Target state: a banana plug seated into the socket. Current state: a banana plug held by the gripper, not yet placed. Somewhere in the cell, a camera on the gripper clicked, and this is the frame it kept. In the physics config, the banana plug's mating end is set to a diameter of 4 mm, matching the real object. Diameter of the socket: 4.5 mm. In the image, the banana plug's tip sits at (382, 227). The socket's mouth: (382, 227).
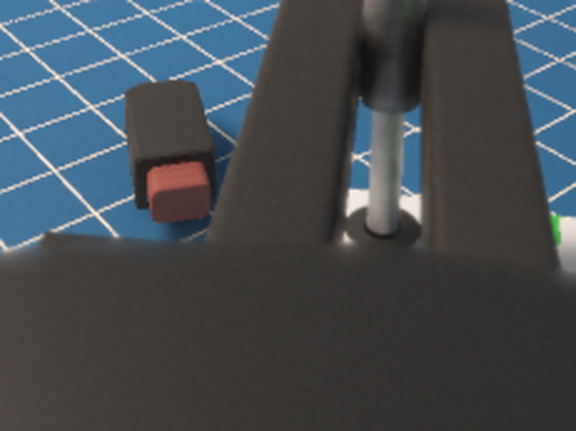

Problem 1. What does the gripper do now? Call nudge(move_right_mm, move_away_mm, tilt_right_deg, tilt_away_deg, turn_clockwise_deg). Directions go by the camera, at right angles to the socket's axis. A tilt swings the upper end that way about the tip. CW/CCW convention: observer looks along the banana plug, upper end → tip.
nudge(0.0, 0.2, 0, 0, 0)
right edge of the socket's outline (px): (400, 229)
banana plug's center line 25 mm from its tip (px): (392, 44)
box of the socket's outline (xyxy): [364, 216, 400, 239]
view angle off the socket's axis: 53°
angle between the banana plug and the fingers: 90°
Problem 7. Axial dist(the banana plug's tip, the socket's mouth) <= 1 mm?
yes
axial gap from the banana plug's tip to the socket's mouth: 0.2 mm
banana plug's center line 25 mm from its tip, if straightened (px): (391, 45)
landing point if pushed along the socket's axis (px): (382, 228)
